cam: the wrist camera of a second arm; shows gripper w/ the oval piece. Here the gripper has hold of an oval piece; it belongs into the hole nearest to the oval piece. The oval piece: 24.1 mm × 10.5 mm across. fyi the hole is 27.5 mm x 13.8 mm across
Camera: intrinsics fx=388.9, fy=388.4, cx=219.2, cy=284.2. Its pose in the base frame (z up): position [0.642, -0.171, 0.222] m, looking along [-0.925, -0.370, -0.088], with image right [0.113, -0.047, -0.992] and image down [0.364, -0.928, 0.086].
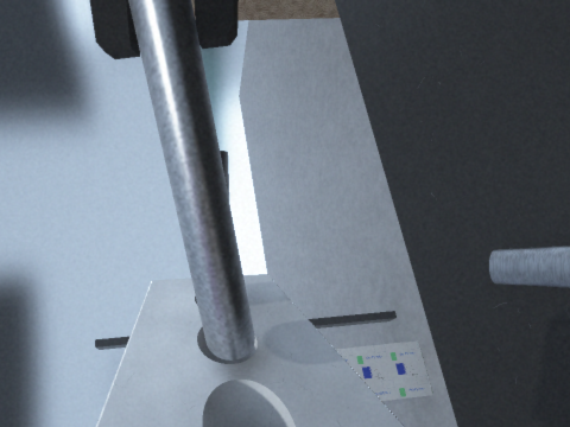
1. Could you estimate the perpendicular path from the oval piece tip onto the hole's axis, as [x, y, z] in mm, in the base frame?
[-7.3, -0.9, -0.1]

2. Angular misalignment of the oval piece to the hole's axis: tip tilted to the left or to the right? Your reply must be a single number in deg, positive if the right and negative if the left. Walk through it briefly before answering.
Tip at (229, 335)
50 mm back along its center line: (177, 84)
If it were straight, that would be at (220, 79)
The difference has a component of 43.0 px to the left
At about 5.49 px/mm, that's 43.0 / 5.49 = 7.8 mm
Its back end leans asin(7.8 / 50) = 9° that way, so its tip points to the right
Answer: +9

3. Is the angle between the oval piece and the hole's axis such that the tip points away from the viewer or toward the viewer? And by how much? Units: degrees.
Away, 1 deg

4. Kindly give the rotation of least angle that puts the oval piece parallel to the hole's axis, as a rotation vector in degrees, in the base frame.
[-9, -1, 0]

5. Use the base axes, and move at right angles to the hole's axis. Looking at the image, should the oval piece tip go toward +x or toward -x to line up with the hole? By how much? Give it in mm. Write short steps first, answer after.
Move to the right ≈ -0.7 mm, along [0.11, -0.01, -0.99]
Move away from the viewer ≈ 7.3 mm, along [-0.99, -0.13, -0.11]
x: -0.7 × 0.11 + 7.3 × -0.99 = -7.3 mm
Answer: -x, 7.3 mm

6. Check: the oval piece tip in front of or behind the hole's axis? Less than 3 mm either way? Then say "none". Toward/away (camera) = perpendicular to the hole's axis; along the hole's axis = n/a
In front

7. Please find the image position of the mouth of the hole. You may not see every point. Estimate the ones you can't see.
(226, 338)

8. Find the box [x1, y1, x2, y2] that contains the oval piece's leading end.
[205, 316, 254, 360]

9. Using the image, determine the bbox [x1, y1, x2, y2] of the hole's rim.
[197, 318, 257, 364]

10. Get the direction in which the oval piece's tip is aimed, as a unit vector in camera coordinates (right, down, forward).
[0.20, 0.94, 0.26]

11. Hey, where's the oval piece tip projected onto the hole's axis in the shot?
(225, 323)

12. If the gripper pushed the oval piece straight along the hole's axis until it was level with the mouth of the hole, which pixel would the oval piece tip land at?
(230, 351)

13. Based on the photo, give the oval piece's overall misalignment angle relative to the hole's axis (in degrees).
9 deg
